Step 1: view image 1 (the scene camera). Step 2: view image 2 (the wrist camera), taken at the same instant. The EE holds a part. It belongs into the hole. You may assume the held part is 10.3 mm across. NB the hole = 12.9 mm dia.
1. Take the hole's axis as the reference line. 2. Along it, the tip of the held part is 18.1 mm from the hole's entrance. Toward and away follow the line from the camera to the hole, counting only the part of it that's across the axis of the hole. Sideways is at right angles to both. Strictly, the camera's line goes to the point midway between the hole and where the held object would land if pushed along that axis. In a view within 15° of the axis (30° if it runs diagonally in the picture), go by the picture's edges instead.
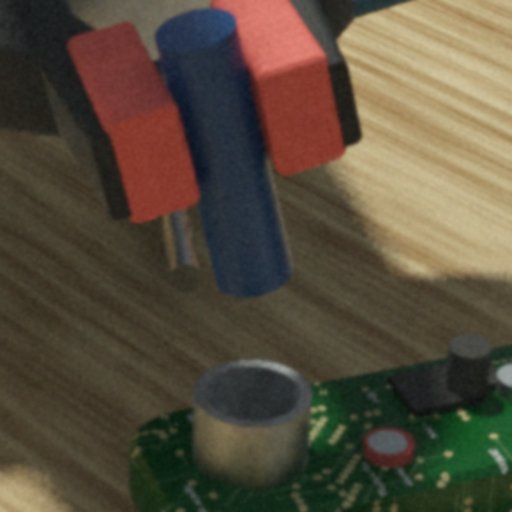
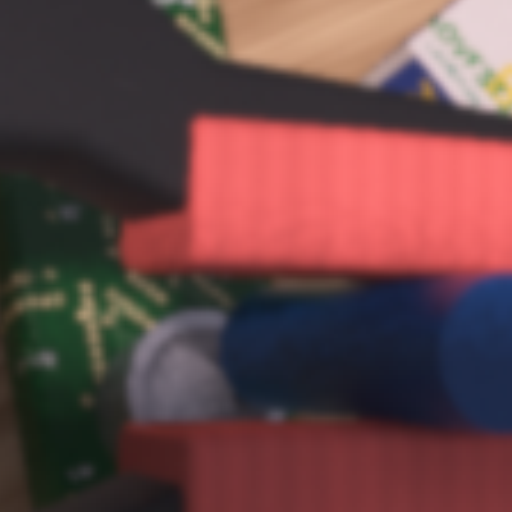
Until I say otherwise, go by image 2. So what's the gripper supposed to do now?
Tilt the part's tail end 12° toward the top of the picture and 7° to the far side, pivoting on its tip. Shift the part 1.0 mm to the far side. Then guide it straight in.
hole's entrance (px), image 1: [253, 393]
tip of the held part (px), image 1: [254, 274]
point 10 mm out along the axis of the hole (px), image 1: [255, 330]
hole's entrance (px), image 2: [208, 392]
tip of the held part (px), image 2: [275, 349]
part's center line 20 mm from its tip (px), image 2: [385, 350]
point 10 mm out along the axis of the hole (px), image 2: [249, 369]
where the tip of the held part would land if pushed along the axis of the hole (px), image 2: [198, 393]
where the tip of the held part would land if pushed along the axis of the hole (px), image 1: [250, 388]
